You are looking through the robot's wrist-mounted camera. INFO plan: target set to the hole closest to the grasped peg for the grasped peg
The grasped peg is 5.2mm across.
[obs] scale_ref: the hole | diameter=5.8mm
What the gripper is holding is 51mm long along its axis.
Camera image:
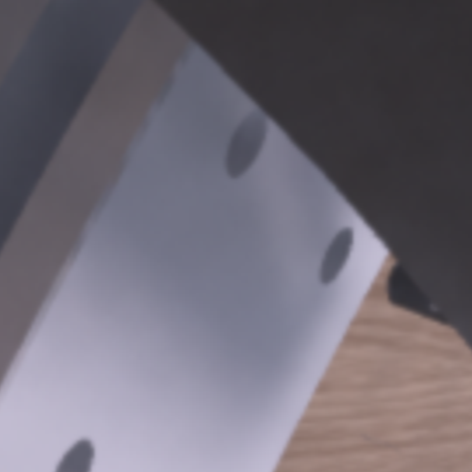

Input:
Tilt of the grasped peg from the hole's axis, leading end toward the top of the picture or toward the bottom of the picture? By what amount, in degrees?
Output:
Down, 2°

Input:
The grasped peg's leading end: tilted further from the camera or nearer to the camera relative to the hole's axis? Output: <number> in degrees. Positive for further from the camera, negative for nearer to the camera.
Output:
3

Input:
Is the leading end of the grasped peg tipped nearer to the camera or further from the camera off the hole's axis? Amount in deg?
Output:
Further, 3°

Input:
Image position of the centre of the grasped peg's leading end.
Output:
[396, 275]

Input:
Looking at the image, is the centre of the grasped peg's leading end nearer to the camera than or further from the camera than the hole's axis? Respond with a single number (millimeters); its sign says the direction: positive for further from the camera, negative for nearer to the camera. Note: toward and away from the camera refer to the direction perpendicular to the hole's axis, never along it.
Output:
-0.5

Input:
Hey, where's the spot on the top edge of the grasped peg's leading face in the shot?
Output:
[403, 257]

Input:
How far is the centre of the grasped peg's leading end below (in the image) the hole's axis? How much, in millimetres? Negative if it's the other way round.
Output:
-0.5

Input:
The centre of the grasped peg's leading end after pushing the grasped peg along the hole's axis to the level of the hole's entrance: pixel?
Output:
[337, 250]

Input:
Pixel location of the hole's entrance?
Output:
[336, 255]

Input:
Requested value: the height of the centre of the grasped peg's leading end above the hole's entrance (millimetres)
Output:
6.3 mm
